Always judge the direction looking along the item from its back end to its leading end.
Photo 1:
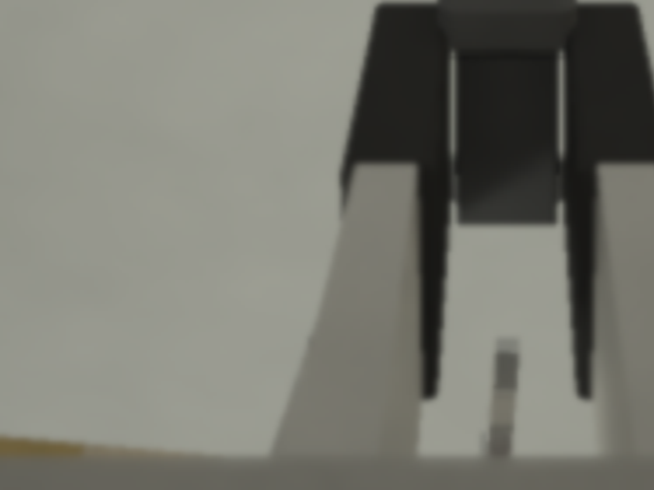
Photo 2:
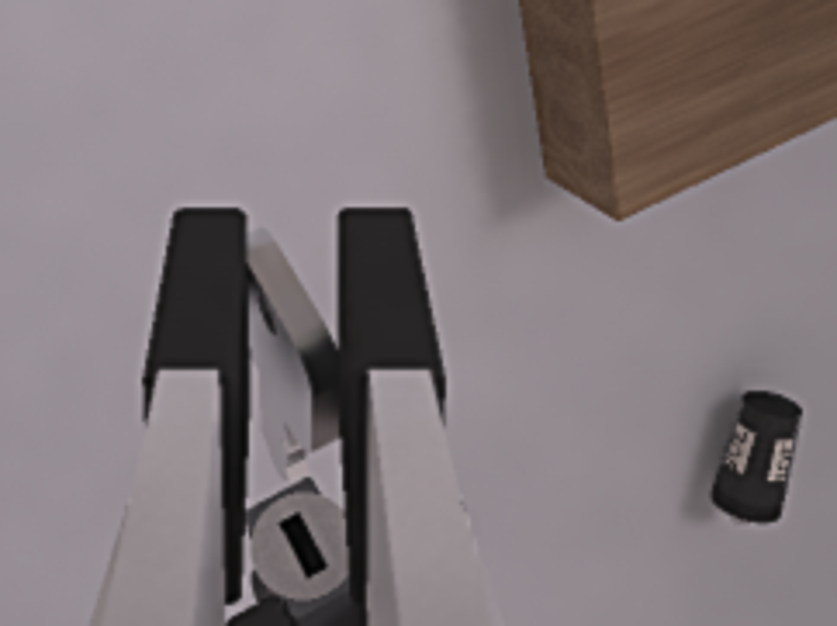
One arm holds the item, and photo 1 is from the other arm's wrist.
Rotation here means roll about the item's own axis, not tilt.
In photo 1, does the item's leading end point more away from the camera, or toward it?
toward
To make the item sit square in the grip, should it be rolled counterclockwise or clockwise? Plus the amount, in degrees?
27° clockwise
